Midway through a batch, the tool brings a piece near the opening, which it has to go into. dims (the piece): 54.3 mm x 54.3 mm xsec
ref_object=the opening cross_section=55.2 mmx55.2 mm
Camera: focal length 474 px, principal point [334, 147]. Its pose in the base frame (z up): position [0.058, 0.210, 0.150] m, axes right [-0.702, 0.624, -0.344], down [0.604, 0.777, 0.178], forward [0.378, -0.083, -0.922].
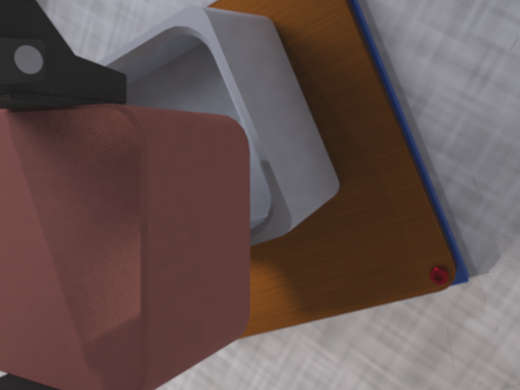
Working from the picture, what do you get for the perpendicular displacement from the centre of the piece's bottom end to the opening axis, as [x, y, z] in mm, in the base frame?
[-2.1, -17.0, 0.0]
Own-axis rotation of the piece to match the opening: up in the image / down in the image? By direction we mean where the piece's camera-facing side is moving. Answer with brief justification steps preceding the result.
Across its leading end, its midline runs from [162, 326] to [162, 119]
Matched to the opening, that would run from [190, 325] to [137, 126]
So it's rolled about 20° down in the image
=> Up
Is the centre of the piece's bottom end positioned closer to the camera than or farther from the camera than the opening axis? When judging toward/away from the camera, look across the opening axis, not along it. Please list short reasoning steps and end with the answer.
Leading end at [162, 223], opening at [159, 157]
Gap along the axis ≈ 11.9 mm
Pushed straight in, it lands at [191, 209]
Its miss has a component of 10.6 px closer to the camera
Scale that way ≈ 2.85 px/mm
Offset = 10.6 / 2.85 = 3.7 mm
=> Closer
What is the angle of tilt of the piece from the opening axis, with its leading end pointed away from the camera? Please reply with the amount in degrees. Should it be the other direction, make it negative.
-1
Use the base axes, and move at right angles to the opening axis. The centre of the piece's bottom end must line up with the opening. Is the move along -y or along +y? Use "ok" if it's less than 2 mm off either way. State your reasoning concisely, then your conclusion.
Move down in the image ≈ -16.7 mm, along [0.33, 0.94, 0.00]
Move farther from the camera ≈ 3.7 mm, along [0.94, -0.33, 0.00]
y: -16.7 × 0.94 + 3.7 × -0.33 = -16.9 mm
=> -y
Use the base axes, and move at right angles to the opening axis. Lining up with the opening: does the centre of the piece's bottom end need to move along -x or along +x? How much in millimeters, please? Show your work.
Move down in the image ≈ -16.7 mm, along [0.33, 0.94, 0.00]
Move farther from the camera ≈ 3.7 mm, along [0.94, -0.33, 0.00]
x: -16.7 × 0.33 + 3.7 × 0.94 = -2.0 mm
=> 2.0 mm -x
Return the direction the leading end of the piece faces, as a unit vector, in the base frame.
[0.05, 0.19, -0.98]
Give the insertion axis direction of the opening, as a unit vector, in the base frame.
[0.00, 0.00, -1.00]
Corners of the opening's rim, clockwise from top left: [57, 102], [194, 21], [278, 220], [130, 271]
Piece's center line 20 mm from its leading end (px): [94, 236]
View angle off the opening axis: 42°
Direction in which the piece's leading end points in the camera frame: [0.42, 0.00, 0.91]
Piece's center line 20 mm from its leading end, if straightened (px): [100, 253]
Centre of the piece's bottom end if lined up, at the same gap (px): [128, 166]
